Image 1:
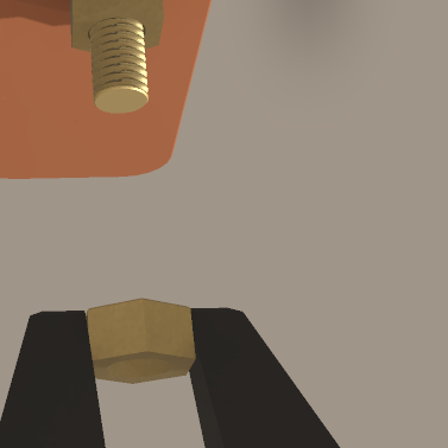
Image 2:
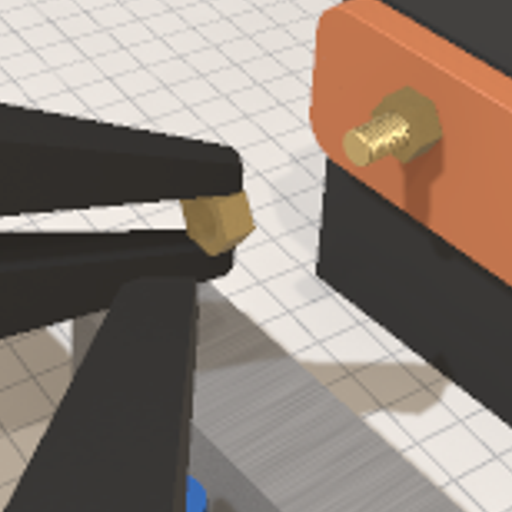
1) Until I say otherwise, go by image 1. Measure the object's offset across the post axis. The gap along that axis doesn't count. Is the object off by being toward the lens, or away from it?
Toward the lens, 1 mm.

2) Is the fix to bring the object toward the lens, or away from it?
Away from the lens, 1 mm.
